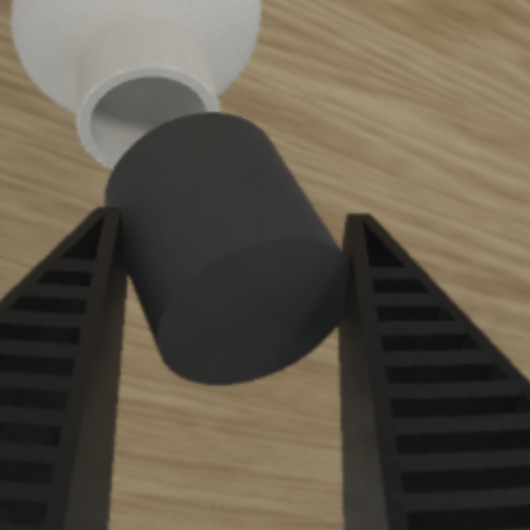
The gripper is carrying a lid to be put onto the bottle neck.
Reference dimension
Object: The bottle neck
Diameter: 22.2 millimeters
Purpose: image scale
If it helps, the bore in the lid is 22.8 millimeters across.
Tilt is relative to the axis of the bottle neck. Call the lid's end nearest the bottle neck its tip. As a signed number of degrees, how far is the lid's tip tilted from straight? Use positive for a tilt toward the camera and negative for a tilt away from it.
-2.3°
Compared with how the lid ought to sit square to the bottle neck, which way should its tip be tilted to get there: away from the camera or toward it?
Toward it
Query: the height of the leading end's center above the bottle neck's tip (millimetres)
14.4 mm
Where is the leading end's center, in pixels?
[192, 186]
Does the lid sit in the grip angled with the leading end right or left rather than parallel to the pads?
left
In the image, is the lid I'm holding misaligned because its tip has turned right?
No
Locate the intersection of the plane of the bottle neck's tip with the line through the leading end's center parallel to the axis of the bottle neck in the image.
[181, 121]
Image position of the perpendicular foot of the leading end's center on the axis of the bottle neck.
[157, 189]
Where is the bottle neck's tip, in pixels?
[149, 123]
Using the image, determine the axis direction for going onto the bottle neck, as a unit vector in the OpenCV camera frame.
[-0.15, -0.58, 0.80]
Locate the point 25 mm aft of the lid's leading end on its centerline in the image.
[255, 311]
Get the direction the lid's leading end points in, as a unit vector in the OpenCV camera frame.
[-0.34, -0.51, 0.79]
